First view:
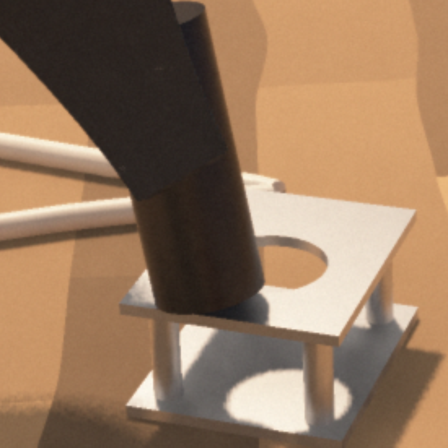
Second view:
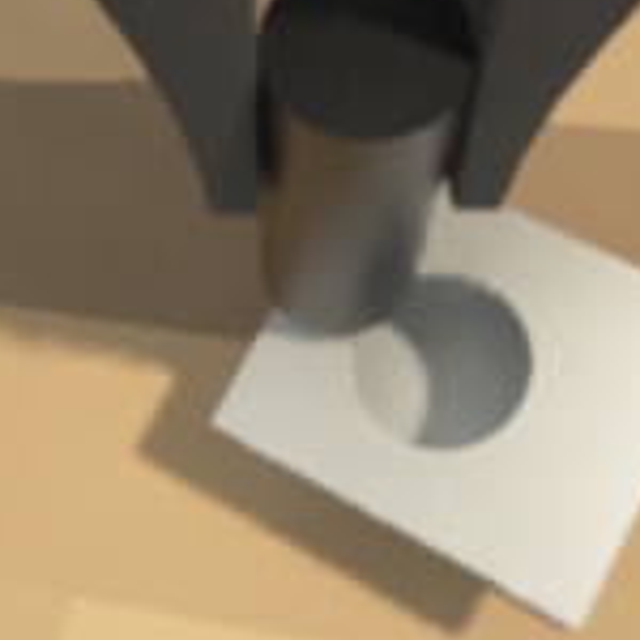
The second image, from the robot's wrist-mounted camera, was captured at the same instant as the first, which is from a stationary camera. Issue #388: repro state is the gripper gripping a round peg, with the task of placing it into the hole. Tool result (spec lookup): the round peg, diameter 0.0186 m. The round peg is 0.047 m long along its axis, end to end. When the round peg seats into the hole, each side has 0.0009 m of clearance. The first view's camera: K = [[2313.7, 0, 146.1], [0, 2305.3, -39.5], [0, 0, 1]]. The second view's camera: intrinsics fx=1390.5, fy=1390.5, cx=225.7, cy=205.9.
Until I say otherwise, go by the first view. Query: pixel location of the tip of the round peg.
(209, 291)
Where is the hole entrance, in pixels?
(268, 263)
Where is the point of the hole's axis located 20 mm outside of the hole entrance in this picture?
(263, 157)
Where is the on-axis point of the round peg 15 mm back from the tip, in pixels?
(190, 206)
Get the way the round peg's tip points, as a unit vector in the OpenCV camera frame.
[0.21, 0.95, 0.21]
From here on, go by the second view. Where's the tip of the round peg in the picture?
(338, 258)
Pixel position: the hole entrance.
(440, 359)
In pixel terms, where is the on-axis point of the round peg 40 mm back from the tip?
(360, 86)
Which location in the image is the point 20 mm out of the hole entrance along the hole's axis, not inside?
(431, 322)
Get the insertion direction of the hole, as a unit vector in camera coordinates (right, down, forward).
[0.19, 0.28, 0.94]
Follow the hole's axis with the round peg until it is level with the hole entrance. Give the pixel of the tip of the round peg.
(340, 263)
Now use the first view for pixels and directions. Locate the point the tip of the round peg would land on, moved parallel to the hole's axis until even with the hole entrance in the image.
(210, 302)
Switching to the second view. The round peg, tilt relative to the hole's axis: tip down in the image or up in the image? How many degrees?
down, 8 degrees
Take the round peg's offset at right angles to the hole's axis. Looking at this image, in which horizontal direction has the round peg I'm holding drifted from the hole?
To the left.
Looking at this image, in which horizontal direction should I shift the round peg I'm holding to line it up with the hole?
To the right.
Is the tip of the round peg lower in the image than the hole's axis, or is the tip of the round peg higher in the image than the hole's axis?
higher
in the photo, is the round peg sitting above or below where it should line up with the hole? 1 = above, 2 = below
1
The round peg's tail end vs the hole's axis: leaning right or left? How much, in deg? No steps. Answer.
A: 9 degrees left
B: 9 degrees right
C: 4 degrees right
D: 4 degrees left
B
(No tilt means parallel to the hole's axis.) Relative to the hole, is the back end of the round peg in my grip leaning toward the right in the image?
Yes
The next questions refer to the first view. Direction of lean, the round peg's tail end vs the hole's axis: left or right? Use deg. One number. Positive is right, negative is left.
-9
